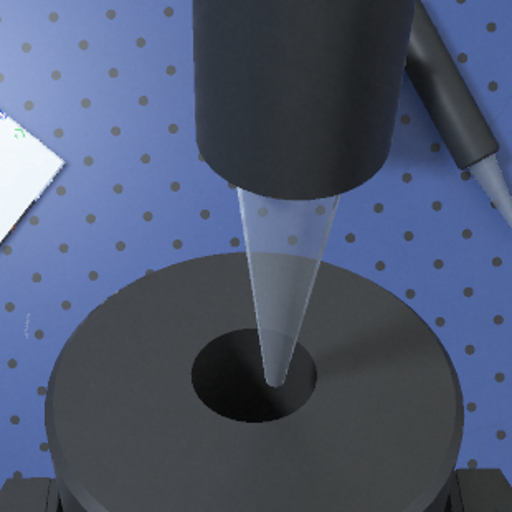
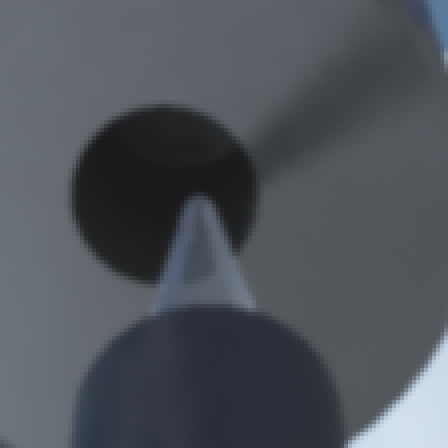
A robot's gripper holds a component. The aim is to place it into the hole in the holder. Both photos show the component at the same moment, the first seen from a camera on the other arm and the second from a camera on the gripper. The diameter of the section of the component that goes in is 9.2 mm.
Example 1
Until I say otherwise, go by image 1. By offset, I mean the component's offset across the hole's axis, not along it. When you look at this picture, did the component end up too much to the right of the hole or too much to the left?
right
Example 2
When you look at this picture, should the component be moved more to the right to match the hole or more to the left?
left
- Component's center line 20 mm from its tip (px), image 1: (285, 236)
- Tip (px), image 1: (275, 379)
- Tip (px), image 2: (199, 211)
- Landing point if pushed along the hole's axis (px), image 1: (274, 383)
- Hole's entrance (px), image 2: (164, 196)
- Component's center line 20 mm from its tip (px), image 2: (204, 340)
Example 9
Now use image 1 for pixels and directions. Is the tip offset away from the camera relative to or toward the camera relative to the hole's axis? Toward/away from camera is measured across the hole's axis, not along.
Toward
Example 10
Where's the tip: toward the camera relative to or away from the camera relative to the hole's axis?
Toward
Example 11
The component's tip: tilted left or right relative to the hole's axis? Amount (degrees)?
1° left
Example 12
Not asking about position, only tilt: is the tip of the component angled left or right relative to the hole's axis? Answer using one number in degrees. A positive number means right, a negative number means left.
-1
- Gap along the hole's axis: 0.6 mm
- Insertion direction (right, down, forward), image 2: [0.02, -0.23, 0.97]
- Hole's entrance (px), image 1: (254, 373)
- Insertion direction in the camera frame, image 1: [0.00, 0.73, 0.68]
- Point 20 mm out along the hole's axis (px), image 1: (255, 216)
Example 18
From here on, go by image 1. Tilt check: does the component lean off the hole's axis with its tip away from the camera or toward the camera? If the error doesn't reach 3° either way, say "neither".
Away
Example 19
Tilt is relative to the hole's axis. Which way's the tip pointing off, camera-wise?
Away from the camera.
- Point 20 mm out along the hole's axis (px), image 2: (149, 293)
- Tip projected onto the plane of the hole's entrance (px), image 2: (199, 208)
